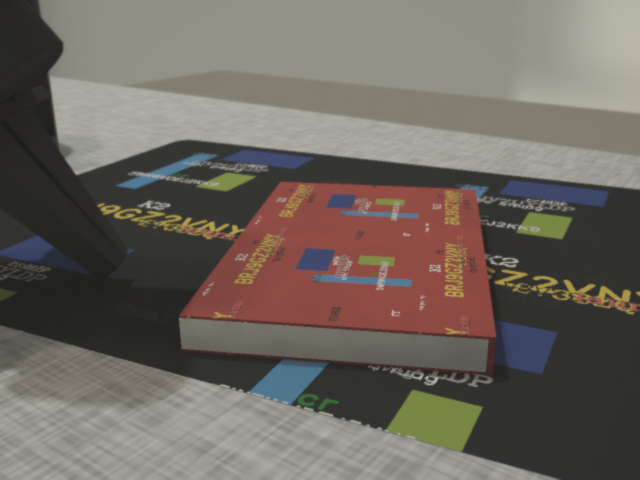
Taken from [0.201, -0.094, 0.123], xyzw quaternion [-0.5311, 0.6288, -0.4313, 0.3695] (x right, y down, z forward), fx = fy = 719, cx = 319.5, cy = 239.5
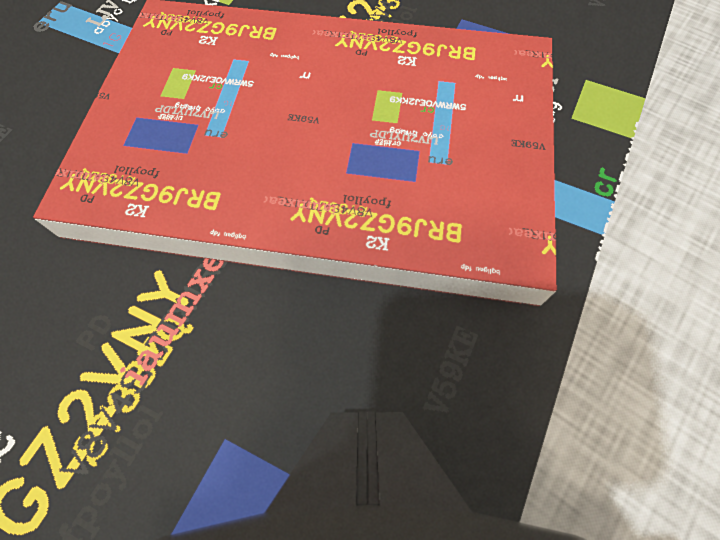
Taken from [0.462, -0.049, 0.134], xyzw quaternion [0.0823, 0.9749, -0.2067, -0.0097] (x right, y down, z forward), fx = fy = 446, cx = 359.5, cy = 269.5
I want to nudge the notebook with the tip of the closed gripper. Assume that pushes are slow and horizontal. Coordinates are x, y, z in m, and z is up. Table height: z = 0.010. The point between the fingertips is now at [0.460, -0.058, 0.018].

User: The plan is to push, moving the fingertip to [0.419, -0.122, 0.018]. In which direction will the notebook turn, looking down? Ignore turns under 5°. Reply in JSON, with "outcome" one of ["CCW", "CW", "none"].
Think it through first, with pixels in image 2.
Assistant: The push goes from [366, 425] to [463, 185].
In image 2, it goes mostly up.
The center of mass is at [318, 132].
The push's line passes right of the center of mass.
Pushing up, right of the center of mass, turns it counterclockwise.
Answer: {"outcome": "CCW"}

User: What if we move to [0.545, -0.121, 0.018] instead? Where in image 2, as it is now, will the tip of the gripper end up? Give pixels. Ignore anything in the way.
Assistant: [45, 253]

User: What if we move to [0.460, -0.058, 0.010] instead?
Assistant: [366, 428]
